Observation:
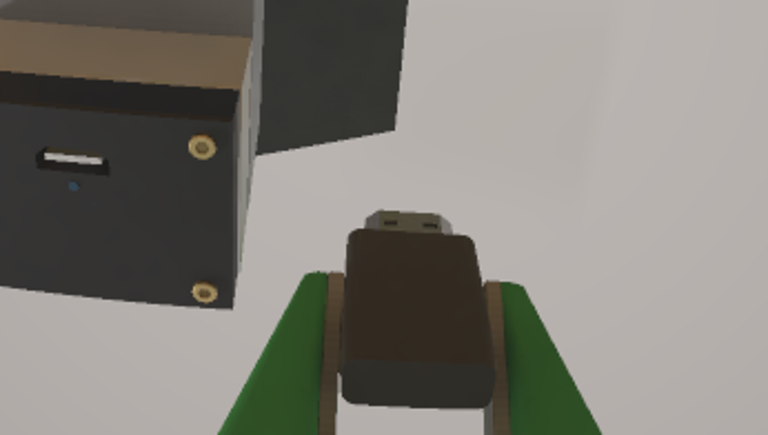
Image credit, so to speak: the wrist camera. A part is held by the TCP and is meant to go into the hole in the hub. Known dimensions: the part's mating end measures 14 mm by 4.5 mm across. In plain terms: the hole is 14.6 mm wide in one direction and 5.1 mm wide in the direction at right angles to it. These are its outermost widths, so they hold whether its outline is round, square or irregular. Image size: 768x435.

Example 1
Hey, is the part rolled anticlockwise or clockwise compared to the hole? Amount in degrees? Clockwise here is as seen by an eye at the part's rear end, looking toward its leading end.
0°

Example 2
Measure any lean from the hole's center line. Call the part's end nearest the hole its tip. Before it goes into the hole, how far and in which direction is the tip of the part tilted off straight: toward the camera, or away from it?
2° away from the camera

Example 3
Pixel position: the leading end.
(408, 223)

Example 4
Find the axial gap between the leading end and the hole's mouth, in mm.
20.6 mm

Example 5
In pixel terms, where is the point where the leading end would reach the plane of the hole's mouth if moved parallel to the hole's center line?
(396, 162)

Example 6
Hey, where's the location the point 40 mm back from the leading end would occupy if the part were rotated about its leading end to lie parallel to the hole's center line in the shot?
(440, 395)

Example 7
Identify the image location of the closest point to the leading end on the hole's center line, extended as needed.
(42, 220)
